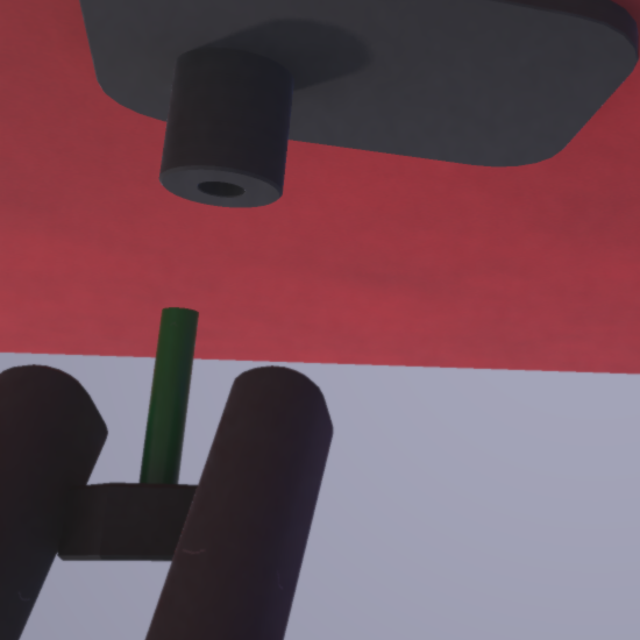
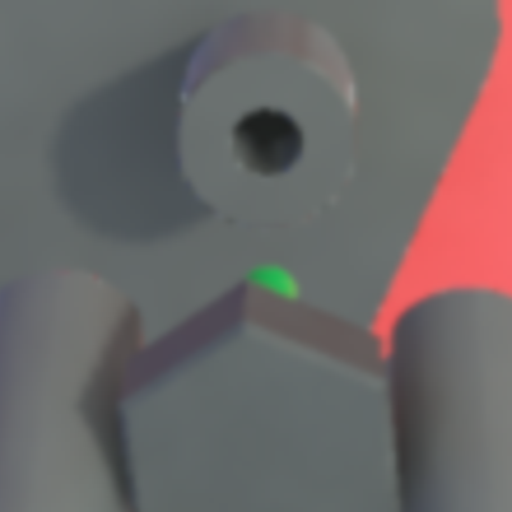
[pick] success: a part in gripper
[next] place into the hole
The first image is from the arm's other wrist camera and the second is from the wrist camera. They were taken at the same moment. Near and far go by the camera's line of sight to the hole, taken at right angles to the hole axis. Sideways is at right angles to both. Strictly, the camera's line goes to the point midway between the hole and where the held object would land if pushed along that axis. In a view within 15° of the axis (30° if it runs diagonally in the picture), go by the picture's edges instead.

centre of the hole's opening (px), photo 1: [221, 189]
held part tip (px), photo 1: [180, 311]
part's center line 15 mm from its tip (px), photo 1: [164, 439]
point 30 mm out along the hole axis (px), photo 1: [193, 422]
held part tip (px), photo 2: [268, 293]
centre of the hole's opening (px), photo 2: [266, 142]
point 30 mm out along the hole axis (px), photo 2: [260, 267]
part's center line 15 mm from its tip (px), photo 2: [264, 376]
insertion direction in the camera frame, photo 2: [0.03, -0.23, 0.97]
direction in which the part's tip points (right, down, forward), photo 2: [0.04, -0.24, 0.97]
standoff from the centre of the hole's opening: 17.7 mm
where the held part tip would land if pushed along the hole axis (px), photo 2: [270, 216]
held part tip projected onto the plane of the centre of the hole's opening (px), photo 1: [198, 171]
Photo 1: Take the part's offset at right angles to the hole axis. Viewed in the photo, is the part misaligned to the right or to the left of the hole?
Left
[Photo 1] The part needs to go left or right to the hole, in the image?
Right
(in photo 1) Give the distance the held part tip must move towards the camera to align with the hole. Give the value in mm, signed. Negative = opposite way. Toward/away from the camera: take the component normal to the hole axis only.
-5.7
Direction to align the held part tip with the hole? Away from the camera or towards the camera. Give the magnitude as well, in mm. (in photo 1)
5.7 mm away
